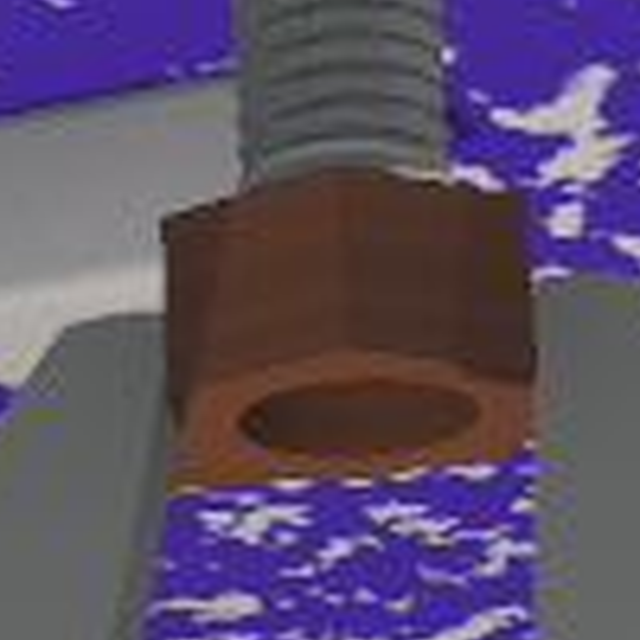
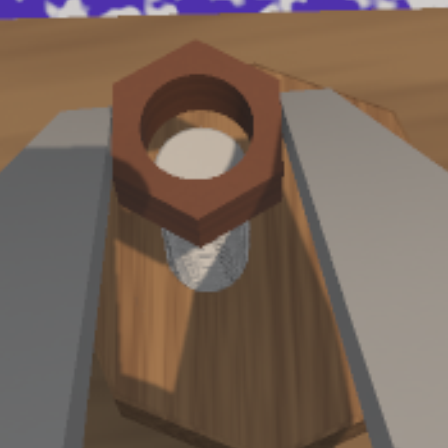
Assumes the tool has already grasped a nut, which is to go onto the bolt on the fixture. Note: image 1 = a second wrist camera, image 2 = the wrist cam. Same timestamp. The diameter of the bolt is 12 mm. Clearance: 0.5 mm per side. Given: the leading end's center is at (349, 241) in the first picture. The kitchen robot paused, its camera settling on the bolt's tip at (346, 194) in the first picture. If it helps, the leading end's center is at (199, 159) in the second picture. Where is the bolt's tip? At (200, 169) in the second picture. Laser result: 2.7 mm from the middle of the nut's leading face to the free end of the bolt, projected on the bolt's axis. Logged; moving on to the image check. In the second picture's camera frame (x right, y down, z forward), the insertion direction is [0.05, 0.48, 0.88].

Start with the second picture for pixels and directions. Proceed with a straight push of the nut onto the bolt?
Yes. It's lined up and straight, so guide it straight on.
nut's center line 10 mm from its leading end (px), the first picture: (357, 415)
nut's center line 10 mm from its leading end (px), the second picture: (196, 126)
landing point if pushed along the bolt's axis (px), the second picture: (200, 167)
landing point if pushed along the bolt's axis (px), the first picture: (347, 196)
